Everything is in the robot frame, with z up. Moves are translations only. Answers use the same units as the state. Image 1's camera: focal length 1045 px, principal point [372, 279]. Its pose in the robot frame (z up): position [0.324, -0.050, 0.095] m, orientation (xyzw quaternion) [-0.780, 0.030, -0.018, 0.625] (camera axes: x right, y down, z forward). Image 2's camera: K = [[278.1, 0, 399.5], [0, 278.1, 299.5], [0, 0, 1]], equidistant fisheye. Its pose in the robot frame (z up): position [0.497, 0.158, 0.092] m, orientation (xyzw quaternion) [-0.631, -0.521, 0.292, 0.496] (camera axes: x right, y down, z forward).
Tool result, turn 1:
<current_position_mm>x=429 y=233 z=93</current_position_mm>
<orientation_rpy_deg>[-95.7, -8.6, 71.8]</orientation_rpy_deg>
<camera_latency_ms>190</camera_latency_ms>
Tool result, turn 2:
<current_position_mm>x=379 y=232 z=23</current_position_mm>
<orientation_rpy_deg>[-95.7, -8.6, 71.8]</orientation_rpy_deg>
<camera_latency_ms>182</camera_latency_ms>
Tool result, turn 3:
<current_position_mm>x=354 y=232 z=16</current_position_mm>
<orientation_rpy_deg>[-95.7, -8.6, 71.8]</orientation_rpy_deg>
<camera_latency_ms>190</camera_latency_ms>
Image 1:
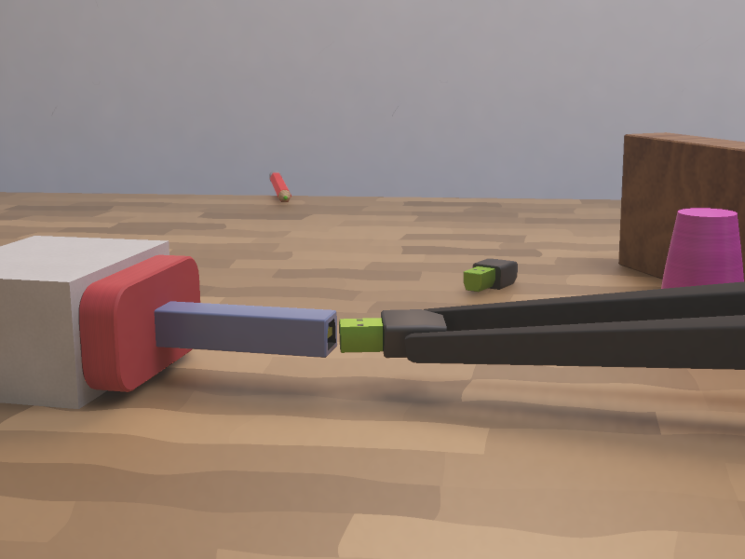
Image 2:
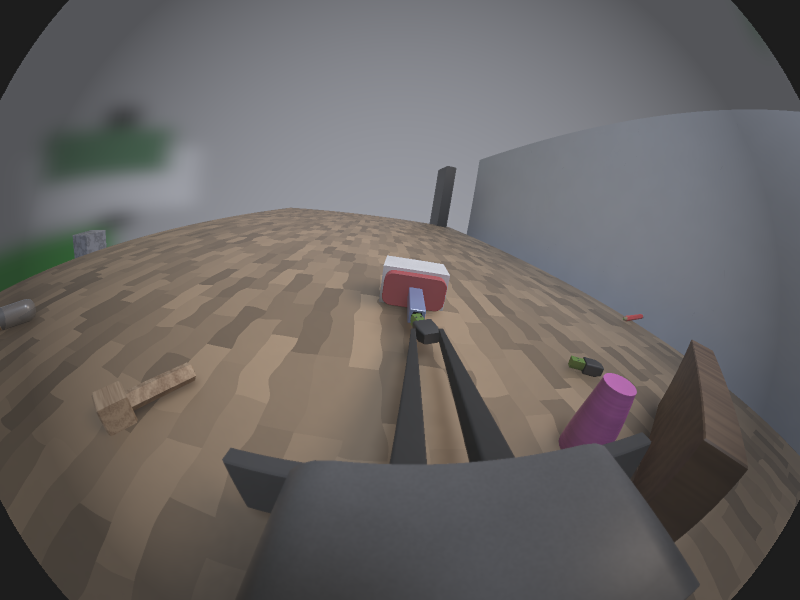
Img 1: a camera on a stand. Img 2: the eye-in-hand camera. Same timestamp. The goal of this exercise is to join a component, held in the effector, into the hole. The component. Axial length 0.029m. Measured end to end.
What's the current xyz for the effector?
x=354 y=232 z=16
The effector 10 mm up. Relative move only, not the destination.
x=0 y=0 z=10
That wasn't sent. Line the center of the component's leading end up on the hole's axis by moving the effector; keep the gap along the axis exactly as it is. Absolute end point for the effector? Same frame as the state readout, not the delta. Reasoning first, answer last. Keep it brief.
Now at x=354 y=232 z=16
Move by x=0 y=1 z=0
x: 354 + 0 = 354
y: 232 + 1 = 233
z: 16 + 0 = 16
So: x=354 y=233 z=16
